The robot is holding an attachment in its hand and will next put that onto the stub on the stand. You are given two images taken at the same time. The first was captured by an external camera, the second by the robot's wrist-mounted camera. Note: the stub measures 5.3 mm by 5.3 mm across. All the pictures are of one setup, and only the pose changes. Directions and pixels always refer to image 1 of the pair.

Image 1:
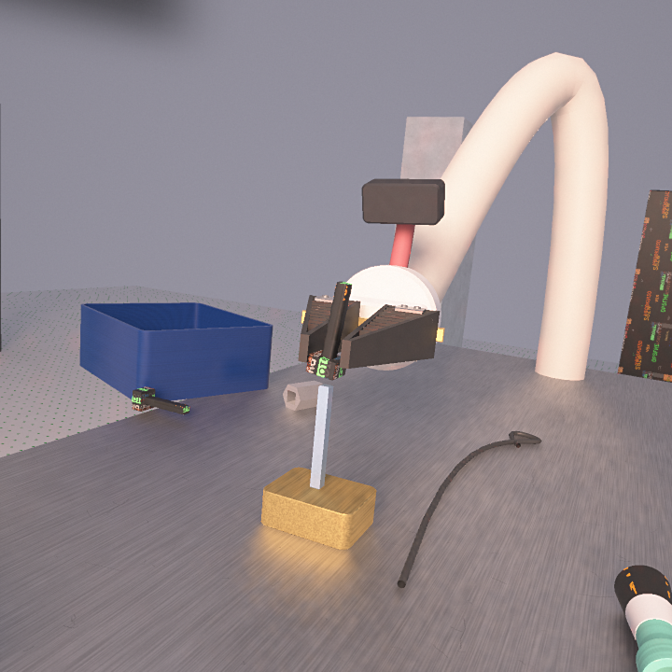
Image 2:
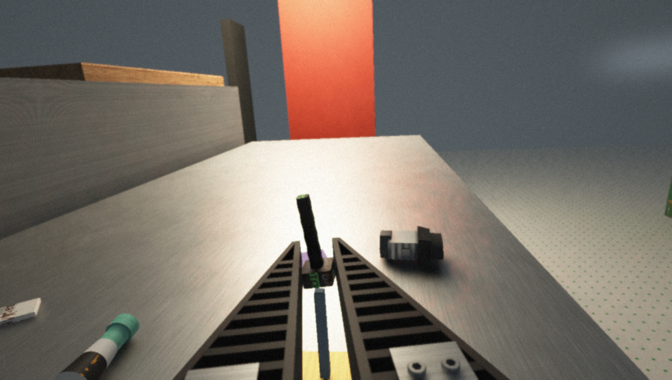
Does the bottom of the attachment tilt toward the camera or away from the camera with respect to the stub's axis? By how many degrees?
away, 3.0°

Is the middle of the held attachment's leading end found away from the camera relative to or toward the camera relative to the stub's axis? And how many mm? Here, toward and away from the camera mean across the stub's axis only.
away, 1 mm

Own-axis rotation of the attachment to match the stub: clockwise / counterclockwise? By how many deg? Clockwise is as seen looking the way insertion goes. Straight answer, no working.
counterclockwise, 0.3°

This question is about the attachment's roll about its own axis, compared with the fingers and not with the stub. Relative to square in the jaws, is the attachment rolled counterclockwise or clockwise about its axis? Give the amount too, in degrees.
clockwise, 10.6°

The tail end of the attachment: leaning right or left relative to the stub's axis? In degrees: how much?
right, 6.6°
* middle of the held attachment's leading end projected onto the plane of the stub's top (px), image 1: (324,384)

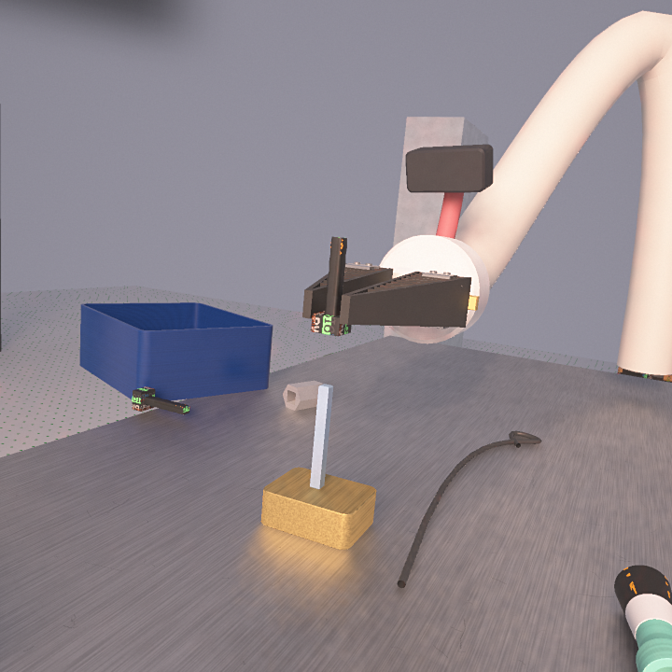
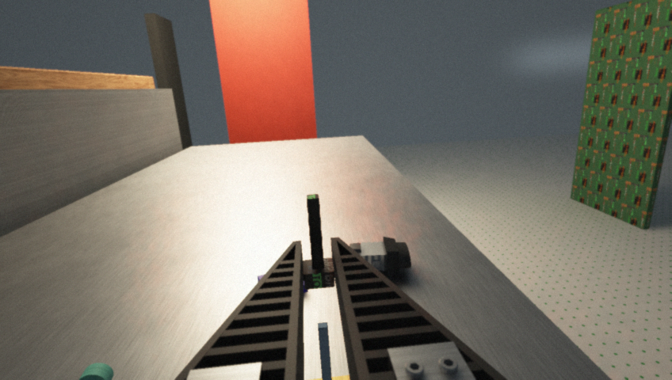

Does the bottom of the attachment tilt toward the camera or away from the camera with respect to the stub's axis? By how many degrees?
0.0°

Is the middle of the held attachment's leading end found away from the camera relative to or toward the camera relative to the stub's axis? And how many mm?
0 mm

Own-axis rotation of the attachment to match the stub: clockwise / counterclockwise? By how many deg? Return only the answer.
0.0°

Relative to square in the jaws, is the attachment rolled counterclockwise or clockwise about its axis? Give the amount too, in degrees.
0.0°

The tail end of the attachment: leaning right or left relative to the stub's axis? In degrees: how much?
0.0°
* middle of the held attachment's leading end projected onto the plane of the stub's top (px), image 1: (326,385)
